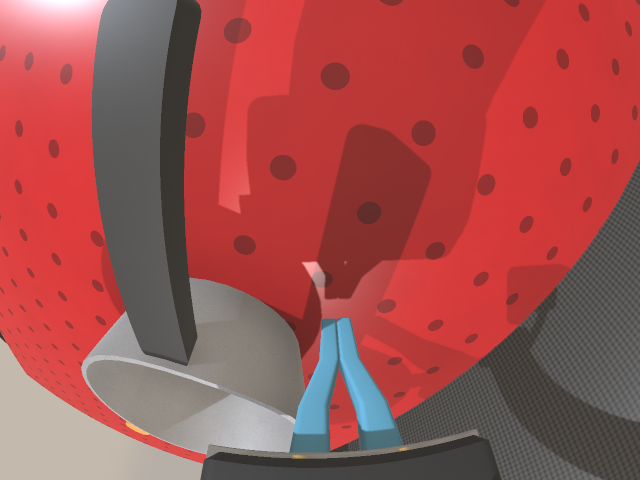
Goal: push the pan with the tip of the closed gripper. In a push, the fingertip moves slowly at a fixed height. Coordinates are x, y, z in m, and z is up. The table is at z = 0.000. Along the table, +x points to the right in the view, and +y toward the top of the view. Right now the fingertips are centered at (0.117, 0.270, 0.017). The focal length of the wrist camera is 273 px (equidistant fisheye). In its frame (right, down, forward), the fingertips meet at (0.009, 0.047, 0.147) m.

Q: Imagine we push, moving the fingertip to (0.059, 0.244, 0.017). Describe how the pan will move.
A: It slides along with almost no turn.

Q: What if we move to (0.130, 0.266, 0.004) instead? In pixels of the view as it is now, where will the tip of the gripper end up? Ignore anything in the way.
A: (355, 313)
